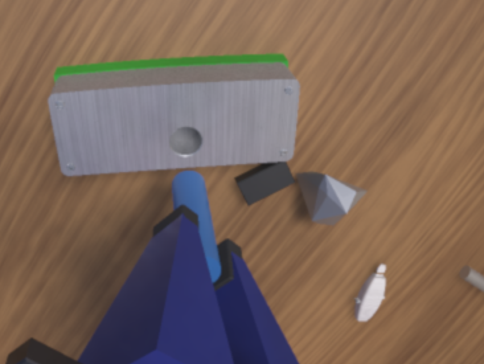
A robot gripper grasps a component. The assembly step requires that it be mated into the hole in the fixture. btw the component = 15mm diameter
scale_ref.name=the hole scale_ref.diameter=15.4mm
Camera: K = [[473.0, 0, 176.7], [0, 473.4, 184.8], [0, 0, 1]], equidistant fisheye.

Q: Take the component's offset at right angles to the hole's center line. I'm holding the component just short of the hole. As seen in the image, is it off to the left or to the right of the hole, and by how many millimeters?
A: To the left, 2 mm
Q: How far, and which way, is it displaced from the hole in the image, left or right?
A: 2 mm left
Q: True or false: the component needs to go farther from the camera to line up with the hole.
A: False
